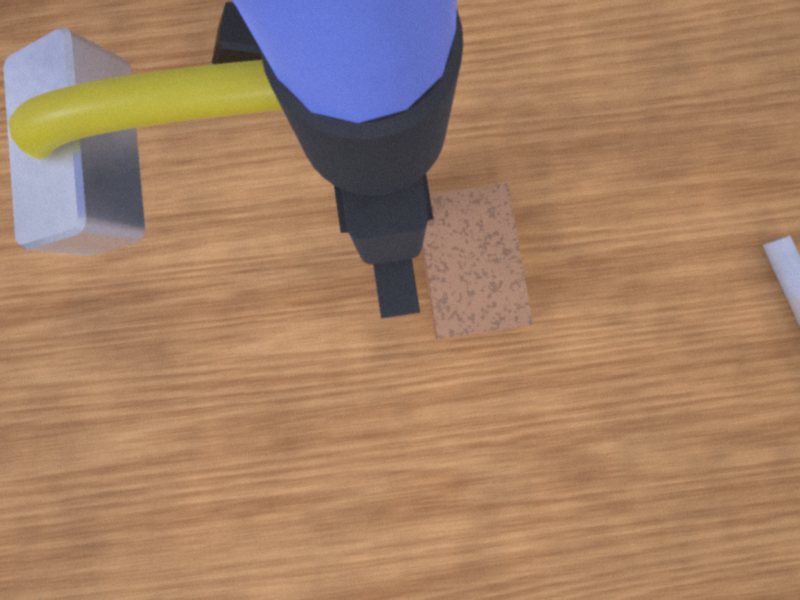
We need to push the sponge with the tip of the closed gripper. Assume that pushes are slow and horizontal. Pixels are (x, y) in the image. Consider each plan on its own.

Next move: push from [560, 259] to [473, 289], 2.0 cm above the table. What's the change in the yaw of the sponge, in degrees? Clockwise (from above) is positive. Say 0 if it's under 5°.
30

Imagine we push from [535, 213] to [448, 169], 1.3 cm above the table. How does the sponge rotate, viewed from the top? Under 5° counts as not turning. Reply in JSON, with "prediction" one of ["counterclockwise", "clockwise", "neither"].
{"prediction": "counterclockwise"}

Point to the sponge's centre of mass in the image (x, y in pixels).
[470, 263]

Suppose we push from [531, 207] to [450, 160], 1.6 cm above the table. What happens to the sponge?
It slides, and turns counterclockwise by about 25° (seen from above).

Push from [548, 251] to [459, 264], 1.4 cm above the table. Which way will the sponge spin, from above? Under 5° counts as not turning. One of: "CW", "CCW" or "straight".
straight

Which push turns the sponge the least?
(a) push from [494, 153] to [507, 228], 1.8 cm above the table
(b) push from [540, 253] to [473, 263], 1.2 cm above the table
(b)

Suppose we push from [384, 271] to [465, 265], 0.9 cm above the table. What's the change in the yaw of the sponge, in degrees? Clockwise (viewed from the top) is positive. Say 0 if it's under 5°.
0

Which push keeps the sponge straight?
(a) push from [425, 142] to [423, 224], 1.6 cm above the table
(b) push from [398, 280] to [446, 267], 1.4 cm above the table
(b)

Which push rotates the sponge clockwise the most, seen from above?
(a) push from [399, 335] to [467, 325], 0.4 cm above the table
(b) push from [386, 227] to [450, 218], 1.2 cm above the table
(b)

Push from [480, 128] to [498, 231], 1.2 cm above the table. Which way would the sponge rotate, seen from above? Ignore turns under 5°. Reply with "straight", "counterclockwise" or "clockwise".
clockwise

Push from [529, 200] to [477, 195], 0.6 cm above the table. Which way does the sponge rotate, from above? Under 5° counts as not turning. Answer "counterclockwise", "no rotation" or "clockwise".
counterclockwise
